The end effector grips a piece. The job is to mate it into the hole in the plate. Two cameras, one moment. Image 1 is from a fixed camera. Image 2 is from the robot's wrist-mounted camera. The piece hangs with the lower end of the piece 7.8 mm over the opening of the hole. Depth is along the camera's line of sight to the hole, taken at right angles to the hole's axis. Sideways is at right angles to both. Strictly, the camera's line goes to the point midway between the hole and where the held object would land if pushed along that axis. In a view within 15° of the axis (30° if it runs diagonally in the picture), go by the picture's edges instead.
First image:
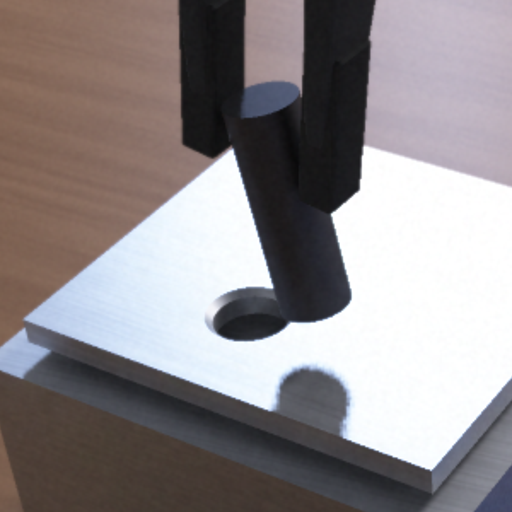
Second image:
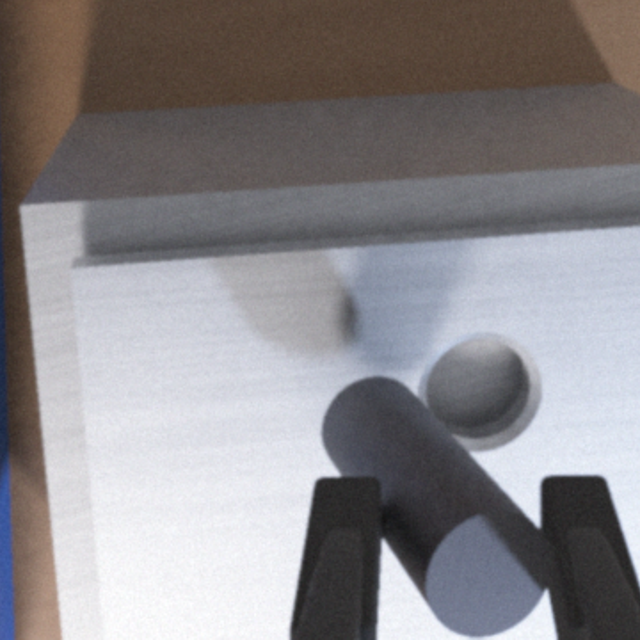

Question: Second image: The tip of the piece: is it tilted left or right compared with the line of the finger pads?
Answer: Left
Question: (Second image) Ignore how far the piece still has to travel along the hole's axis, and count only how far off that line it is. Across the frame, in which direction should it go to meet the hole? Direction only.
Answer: right
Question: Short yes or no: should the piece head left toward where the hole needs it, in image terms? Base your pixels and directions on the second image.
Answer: No
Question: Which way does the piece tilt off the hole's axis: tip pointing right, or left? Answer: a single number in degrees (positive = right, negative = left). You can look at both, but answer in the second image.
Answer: -10
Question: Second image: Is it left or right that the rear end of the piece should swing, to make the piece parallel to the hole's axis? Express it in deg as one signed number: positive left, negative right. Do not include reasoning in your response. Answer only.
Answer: 10
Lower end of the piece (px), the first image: x=316, y=302
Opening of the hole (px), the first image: x=250, y=313
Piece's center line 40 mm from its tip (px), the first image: x=260, y=100
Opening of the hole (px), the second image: x=480, y=392
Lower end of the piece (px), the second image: x=372, y=426
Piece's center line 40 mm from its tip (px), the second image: x=488, y=574
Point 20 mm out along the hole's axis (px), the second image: x=512, y=453
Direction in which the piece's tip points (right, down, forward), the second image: [-0.32, -0.18, 0.93]
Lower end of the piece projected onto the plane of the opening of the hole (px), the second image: x=365, y=403
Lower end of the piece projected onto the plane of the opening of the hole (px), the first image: x=319, y=336
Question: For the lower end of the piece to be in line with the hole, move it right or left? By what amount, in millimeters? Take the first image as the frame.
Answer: Left, 12.3 mm
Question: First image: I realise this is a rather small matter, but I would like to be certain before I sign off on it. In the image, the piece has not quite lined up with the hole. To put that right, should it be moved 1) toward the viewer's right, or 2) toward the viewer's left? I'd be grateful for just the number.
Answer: 2
